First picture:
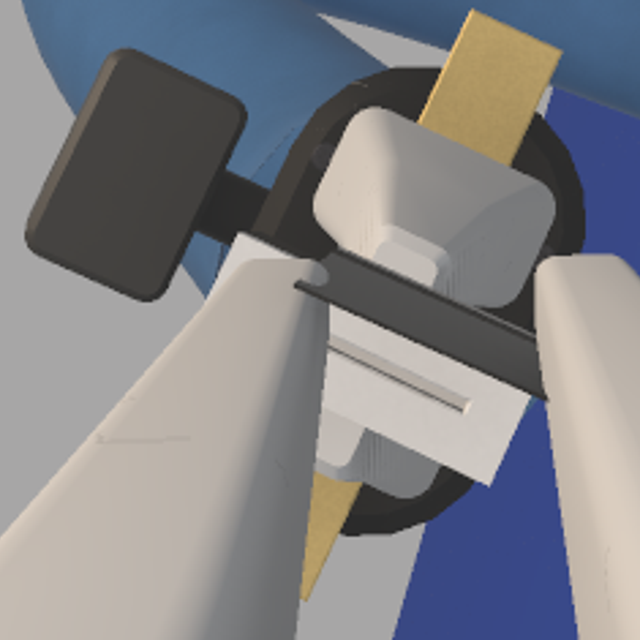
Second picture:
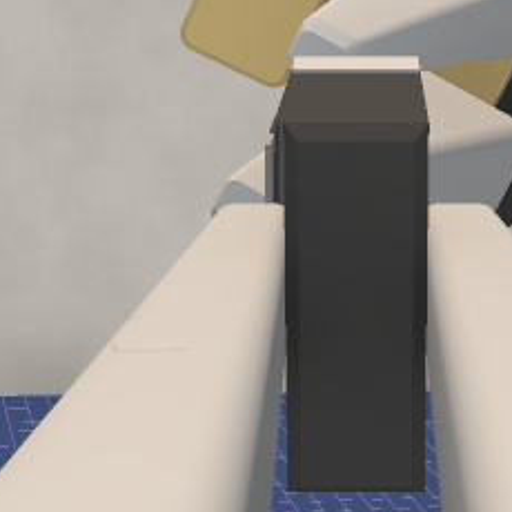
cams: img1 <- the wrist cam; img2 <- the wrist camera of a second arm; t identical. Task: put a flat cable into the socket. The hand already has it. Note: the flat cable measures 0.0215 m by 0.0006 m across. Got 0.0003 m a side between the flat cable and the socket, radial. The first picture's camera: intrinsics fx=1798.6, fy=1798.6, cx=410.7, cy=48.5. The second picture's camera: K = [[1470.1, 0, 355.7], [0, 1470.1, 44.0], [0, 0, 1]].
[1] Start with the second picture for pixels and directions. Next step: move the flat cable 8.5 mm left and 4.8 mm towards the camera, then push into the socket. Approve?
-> Not yet. That move goes the wrong way. Swing the flat cable's back end 2 degrees left, pivoting on its tip. Move the flat cable 8.5 mm right and 4.8 mm towards the camera. Then push it straight in.
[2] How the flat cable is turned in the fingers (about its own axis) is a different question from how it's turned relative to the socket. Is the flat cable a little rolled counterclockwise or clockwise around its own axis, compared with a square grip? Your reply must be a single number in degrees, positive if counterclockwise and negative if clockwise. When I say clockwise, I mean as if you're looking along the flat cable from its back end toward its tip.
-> -25
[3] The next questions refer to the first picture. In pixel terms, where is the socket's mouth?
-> (363, 358)
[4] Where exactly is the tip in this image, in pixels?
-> (439, 294)
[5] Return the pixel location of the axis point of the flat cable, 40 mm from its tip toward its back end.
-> (436, 335)
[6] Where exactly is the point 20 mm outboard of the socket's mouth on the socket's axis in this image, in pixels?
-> (354, 376)
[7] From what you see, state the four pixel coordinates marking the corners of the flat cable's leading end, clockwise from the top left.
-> (342, 247), (539, 336), (536, 341), (339, 252)
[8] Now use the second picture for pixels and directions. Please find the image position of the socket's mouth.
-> (356, 218)
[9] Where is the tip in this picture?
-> (267, 247)
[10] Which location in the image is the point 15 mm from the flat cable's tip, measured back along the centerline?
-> (280, 199)
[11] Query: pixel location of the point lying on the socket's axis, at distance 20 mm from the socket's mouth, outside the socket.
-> (356, 157)
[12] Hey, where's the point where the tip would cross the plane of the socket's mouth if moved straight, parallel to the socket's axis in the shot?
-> (265, 257)
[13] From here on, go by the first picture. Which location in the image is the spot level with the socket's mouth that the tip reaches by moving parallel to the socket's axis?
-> (439, 293)
